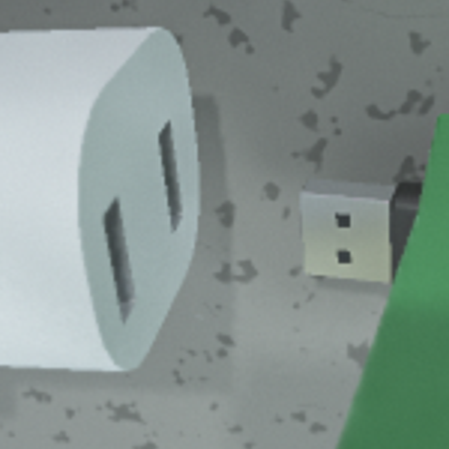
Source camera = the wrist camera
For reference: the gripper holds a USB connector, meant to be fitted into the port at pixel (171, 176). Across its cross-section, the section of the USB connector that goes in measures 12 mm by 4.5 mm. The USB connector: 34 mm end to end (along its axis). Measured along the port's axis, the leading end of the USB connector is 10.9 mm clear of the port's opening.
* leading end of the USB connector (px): [305, 226]
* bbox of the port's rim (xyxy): [158, 118, 183, 235]
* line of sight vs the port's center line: 72.4°
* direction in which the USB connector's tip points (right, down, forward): [-0.99, -0.09, 0.09]
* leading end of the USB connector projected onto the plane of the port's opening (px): [224, 225]

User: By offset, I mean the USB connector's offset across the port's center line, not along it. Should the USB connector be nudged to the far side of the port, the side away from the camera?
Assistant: No

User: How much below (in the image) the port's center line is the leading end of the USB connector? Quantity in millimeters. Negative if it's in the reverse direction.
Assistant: 5.8

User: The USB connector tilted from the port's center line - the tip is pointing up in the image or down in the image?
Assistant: up

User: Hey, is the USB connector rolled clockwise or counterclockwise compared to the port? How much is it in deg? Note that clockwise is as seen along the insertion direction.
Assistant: 0.0°

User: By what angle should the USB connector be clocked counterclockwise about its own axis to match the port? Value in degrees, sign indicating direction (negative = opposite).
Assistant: 0.0

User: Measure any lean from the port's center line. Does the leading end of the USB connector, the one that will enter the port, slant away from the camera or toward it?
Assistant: away

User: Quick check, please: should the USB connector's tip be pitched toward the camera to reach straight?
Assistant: Yes

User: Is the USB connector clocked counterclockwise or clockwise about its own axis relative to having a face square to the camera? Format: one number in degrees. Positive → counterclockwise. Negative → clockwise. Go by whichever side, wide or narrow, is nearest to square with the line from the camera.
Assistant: 29.5
